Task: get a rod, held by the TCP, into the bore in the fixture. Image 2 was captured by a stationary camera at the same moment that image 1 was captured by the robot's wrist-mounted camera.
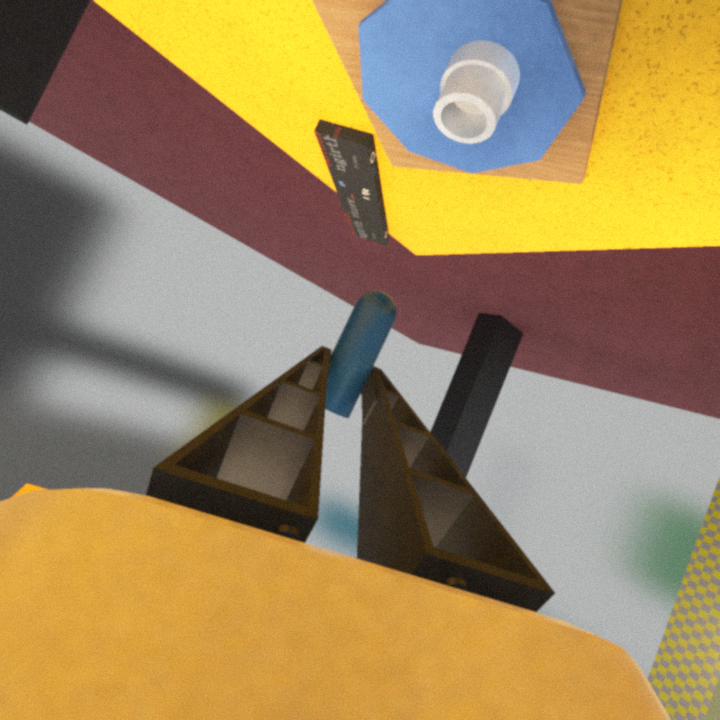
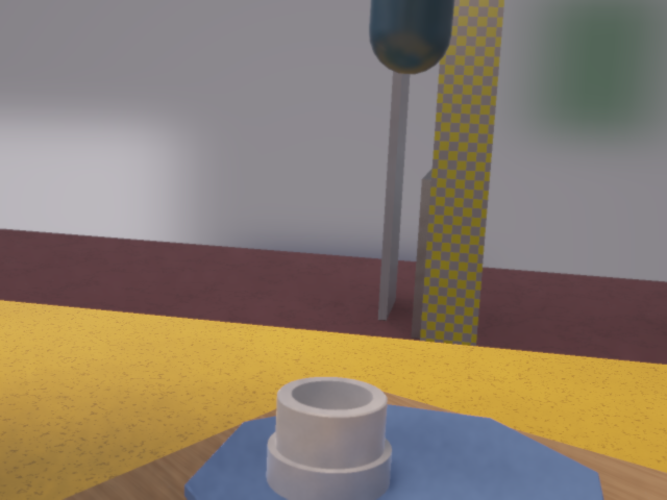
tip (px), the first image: (384, 293)
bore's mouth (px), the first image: (463, 120)
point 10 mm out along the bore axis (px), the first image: (455, 140)
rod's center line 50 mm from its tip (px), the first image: (339, 388)
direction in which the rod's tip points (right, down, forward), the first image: [0.43, -0.90, 0.07]
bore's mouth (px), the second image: (332, 394)
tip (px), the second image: (406, 73)
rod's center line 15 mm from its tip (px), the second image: (411, 11)
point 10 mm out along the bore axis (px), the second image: (334, 358)
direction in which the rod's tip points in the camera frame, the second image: [-0.06, 0.98, 0.21]
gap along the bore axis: 83 mm
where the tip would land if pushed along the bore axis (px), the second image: (386, 391)
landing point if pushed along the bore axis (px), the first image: (449, 140)
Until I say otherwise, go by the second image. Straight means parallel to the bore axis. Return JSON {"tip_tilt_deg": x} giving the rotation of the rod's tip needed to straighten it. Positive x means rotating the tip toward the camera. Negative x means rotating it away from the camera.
{"tip_tilt_deg": 2.3}
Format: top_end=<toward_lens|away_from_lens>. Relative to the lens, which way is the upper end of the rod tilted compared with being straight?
top_end=toward_lens
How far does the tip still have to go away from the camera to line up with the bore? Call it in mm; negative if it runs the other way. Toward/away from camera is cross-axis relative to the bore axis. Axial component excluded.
-5
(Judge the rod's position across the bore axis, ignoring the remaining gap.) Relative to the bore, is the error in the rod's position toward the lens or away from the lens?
Away from the lens
